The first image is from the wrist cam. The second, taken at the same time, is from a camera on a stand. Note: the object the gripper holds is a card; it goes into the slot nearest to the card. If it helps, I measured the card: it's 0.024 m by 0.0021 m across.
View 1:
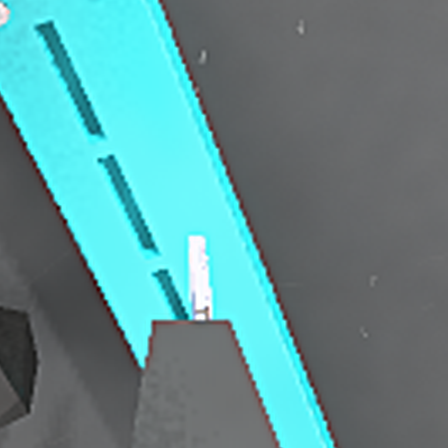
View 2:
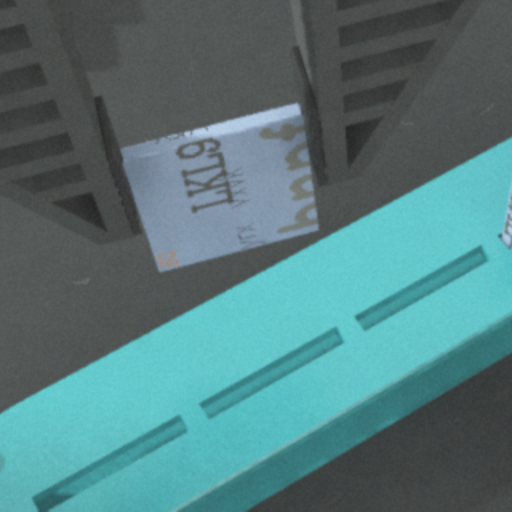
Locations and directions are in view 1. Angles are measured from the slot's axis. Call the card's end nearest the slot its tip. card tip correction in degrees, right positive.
-3
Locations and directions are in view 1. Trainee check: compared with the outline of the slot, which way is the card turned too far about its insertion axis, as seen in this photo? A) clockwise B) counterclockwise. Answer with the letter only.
A
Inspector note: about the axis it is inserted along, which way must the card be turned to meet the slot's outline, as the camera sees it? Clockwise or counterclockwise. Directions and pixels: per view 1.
counterclockwise
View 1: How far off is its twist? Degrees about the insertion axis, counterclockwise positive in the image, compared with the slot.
-18
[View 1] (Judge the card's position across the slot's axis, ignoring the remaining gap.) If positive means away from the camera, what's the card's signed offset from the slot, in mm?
-2.1 mm
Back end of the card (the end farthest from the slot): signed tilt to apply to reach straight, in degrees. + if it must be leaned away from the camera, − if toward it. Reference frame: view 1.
5°
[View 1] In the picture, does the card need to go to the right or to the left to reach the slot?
It needs to go to the left.
